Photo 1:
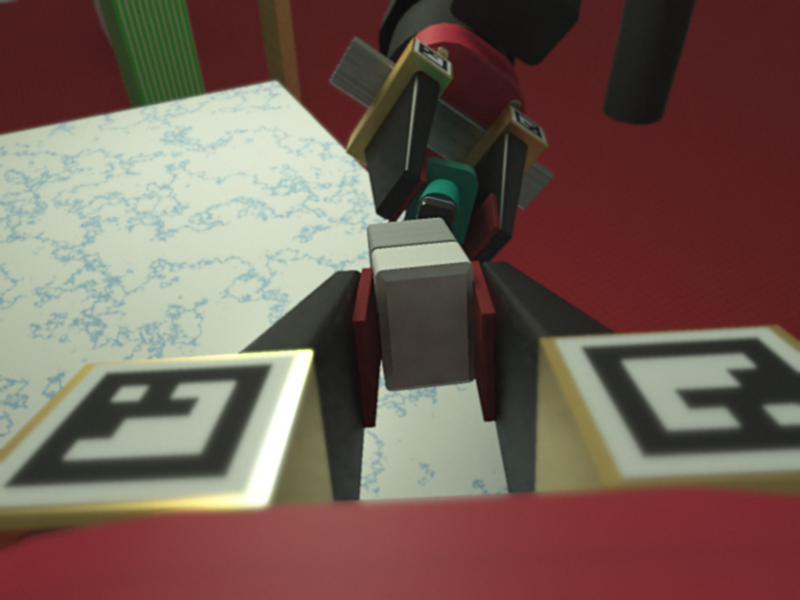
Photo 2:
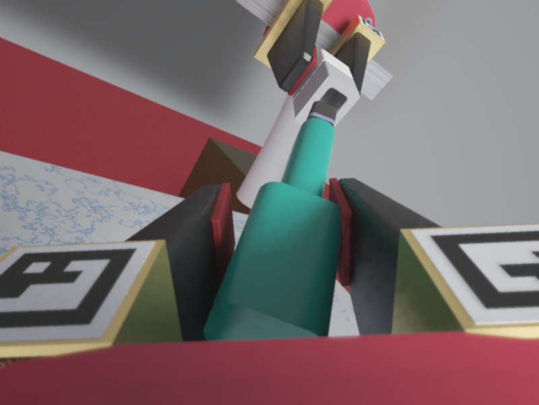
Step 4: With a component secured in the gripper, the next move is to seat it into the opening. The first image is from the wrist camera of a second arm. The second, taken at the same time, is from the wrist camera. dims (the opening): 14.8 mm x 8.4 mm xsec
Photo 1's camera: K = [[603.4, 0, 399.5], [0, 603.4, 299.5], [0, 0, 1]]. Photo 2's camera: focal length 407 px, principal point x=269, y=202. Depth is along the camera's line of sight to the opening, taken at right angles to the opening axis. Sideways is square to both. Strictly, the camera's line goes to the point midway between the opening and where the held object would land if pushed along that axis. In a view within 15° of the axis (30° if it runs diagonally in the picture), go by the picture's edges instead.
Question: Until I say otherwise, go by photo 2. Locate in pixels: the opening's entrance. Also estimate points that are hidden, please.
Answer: x=326, y=108
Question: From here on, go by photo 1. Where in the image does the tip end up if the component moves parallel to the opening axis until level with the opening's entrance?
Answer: x=444, y=264
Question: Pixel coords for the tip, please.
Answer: x=430, y=236
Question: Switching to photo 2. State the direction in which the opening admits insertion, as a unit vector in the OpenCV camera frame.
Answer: [-0.01, -0.65, 0.76]
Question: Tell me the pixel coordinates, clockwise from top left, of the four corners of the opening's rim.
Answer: x=330, y=86, x=348, y=98, x=323, y=128, x=305, y=117
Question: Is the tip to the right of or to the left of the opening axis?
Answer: Left
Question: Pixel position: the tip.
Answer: x=318, y=121
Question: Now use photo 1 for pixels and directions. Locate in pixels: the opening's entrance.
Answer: x=408, y=273
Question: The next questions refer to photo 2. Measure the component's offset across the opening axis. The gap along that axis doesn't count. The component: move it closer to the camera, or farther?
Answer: Farther
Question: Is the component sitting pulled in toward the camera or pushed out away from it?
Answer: Pulled in toward the camera, 6.3 mm.
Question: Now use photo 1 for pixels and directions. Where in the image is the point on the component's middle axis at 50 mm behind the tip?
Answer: x=439, y=208
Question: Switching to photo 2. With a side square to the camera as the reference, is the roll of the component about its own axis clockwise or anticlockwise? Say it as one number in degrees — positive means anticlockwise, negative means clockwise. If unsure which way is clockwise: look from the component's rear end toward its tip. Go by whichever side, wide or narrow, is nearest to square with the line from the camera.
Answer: -7.7
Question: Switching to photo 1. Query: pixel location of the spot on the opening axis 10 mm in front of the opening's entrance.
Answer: x=403, y=256
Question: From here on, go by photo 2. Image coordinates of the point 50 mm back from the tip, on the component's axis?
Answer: x=290, y=224
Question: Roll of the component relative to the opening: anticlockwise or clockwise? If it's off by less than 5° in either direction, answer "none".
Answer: Anticlockwise
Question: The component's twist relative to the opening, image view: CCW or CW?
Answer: CCW
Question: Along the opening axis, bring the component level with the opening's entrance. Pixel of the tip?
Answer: x=313, y=95
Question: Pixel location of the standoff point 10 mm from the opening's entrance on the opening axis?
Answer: x=330, y=121
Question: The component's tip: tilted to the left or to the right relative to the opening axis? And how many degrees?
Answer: Right, 12.9°
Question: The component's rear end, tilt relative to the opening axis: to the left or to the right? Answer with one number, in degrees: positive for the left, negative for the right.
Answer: 12.9
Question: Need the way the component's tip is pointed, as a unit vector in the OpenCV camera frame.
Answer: [0.22, -0.63, 0.74]
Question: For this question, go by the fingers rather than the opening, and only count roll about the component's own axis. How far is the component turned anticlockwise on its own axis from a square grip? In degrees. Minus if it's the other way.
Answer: -20.0
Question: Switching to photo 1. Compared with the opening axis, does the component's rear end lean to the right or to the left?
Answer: Right
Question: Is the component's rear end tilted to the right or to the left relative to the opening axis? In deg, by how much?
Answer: Right, 8.1°
